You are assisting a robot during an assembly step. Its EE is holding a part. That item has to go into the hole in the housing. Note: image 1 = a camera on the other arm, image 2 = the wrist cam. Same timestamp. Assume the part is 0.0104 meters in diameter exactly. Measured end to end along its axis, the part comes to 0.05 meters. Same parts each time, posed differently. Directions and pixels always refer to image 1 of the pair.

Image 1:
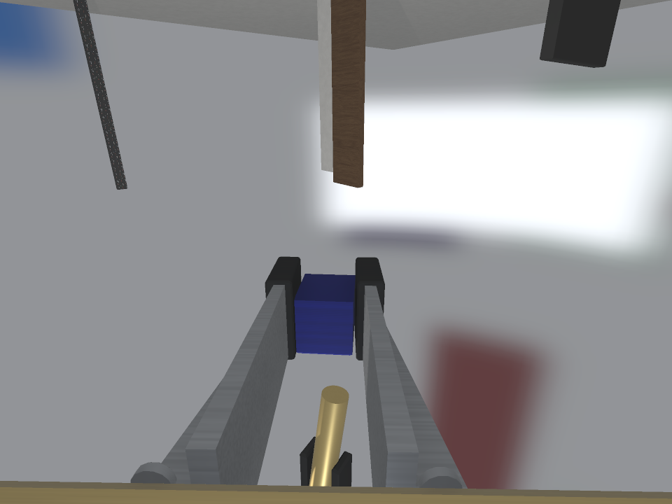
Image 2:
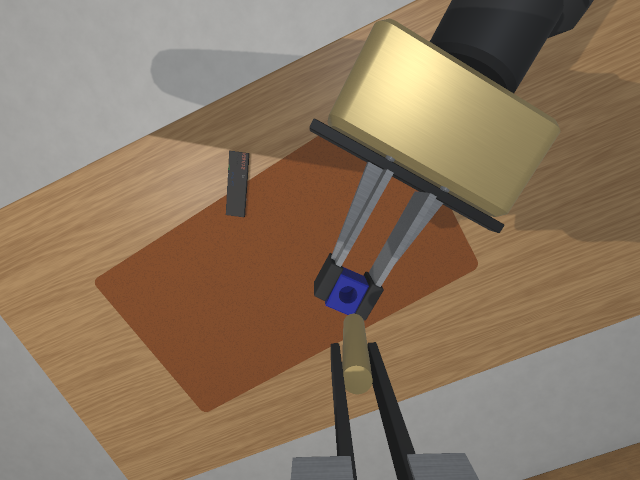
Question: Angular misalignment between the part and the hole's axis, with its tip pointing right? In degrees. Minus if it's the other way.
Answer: 7

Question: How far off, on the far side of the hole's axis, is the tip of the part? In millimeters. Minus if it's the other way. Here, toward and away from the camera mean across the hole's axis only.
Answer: 3.9

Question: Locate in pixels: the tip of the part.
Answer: (335, 394)

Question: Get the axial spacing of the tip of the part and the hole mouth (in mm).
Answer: 26.0 mm

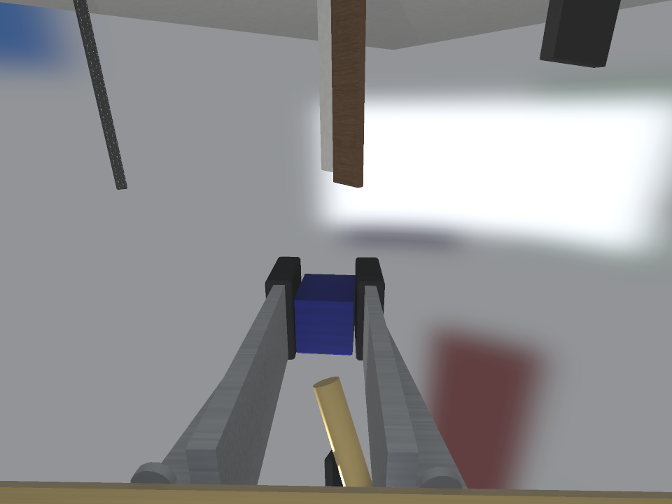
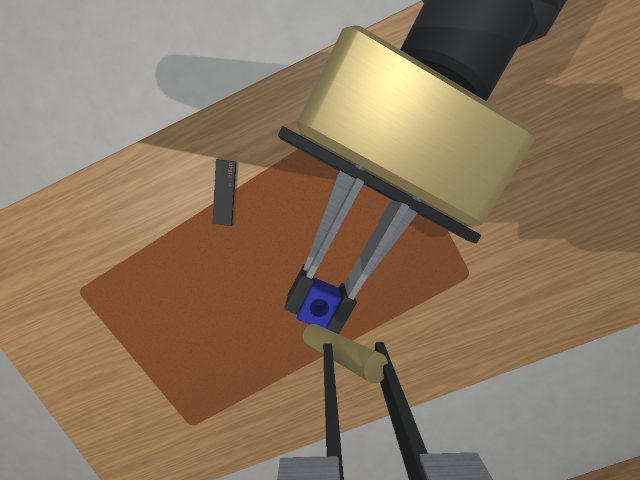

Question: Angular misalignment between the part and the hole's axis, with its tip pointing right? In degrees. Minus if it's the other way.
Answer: -17

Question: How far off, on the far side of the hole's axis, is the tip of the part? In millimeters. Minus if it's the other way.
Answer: 5.8

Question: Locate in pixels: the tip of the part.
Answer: (326, 381)

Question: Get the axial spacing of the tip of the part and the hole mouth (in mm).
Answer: 21.9 mm

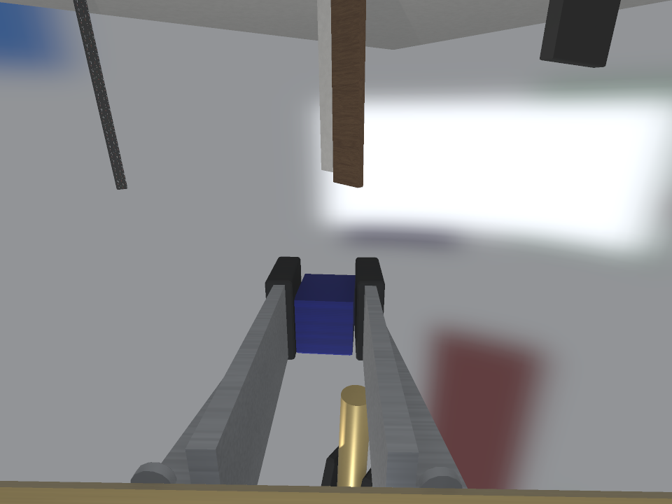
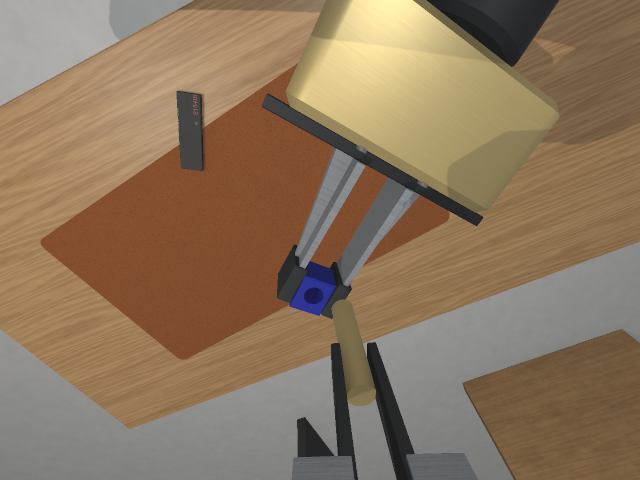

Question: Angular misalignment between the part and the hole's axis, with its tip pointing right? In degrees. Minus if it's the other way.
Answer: 2

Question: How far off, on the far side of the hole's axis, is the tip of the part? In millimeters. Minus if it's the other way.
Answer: -8.7

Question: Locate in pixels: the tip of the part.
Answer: (356, 395)

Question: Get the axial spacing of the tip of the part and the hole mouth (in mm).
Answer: 15.7 mm

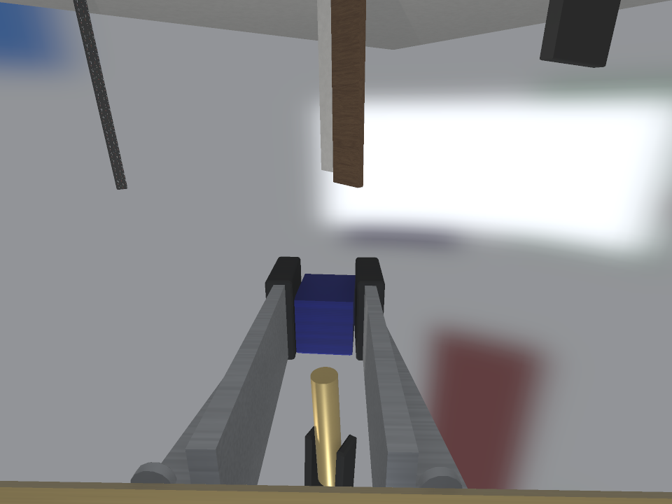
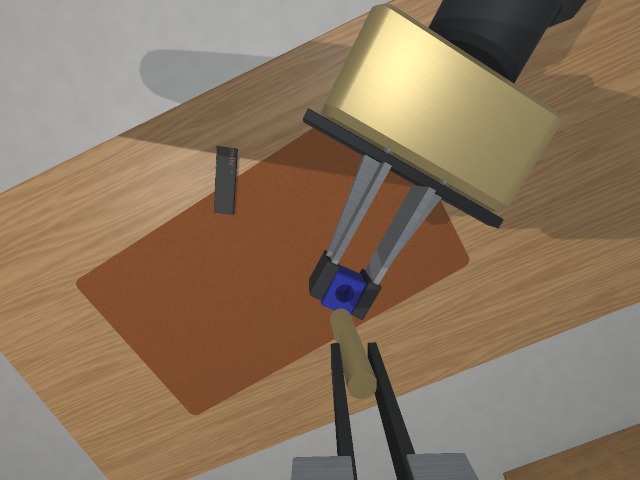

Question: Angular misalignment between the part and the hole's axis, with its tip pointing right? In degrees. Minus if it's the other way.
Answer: -2

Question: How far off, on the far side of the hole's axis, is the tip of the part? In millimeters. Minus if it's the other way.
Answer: 6.7

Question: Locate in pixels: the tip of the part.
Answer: (324, 375)

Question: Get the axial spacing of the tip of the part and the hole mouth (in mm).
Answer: 19.5 mm
